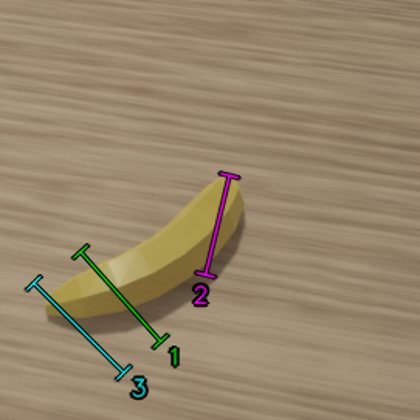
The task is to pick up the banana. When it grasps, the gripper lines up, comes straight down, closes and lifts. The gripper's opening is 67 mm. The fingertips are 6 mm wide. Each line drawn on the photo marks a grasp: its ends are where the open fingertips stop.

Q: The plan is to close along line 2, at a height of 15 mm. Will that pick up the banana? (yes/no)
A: no
